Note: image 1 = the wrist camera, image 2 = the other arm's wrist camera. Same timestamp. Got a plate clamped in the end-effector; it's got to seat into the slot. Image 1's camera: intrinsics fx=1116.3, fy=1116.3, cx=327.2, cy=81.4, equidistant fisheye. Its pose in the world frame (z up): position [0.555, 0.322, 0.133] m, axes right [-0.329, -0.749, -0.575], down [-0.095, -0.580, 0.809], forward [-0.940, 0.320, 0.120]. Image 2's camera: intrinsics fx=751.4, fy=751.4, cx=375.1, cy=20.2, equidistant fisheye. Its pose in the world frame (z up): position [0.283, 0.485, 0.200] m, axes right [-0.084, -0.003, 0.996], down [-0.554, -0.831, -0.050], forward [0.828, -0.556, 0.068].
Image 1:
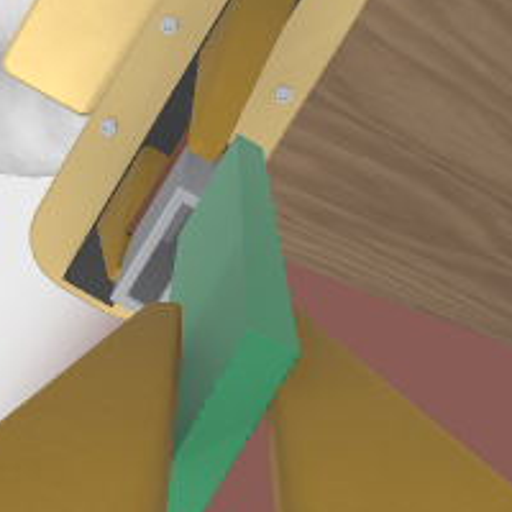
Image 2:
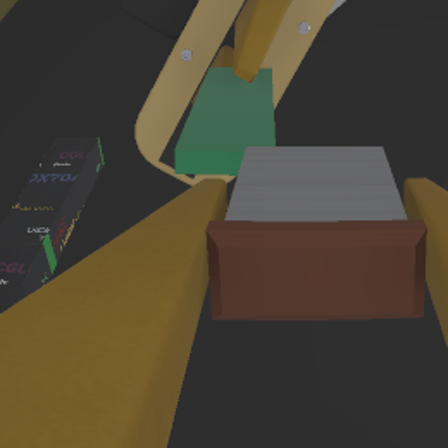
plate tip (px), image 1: (220, 191)
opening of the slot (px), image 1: (167, 257)
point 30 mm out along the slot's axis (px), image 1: (152, 322)
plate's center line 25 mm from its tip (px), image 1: (219, 229)
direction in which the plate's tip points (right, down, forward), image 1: [-0.09, -0.12, 0.99]
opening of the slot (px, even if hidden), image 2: (314, 172)
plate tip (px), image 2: (225, 163)
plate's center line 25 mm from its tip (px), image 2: (230, 131)
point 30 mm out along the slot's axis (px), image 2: (313, 130)
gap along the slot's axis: 7.9 mm
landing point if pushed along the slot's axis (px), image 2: (220, 176)
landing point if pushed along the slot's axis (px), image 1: (222, 178)

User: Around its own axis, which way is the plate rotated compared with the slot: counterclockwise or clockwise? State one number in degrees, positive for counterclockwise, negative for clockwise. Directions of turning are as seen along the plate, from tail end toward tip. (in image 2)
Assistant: 1.6

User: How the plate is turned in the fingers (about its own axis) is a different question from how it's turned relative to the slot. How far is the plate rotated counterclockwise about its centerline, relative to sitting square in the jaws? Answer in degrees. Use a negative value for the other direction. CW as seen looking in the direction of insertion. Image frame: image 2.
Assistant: -27.7

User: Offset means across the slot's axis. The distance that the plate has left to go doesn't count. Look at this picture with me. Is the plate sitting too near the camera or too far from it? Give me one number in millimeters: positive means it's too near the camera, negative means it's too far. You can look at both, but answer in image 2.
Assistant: -4.1 mm

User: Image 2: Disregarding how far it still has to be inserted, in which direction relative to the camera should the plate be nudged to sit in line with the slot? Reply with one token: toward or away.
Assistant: toward

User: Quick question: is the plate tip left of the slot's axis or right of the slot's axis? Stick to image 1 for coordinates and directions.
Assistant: right

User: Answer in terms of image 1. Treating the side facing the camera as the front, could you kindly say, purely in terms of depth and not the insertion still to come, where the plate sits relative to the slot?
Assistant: In front of it
